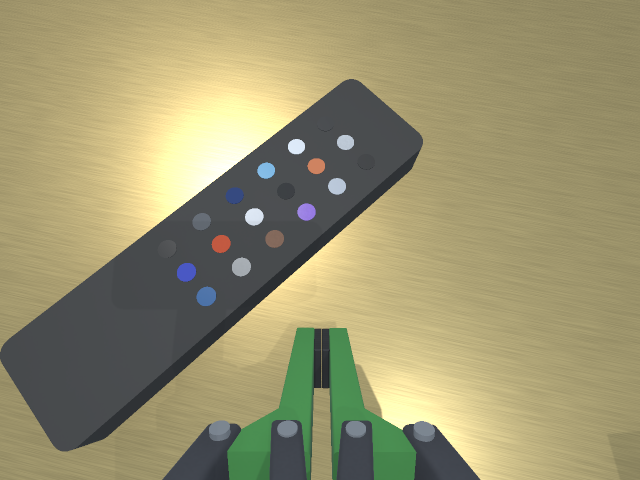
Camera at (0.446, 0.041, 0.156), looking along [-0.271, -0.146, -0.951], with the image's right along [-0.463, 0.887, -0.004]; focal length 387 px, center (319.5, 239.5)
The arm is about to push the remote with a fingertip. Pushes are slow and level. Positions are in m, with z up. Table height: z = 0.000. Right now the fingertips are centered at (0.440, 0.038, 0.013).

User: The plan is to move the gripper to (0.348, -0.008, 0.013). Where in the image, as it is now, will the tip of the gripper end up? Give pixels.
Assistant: (325, 104)

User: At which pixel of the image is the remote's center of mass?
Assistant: (234, 244)

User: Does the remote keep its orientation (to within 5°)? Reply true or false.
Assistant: false
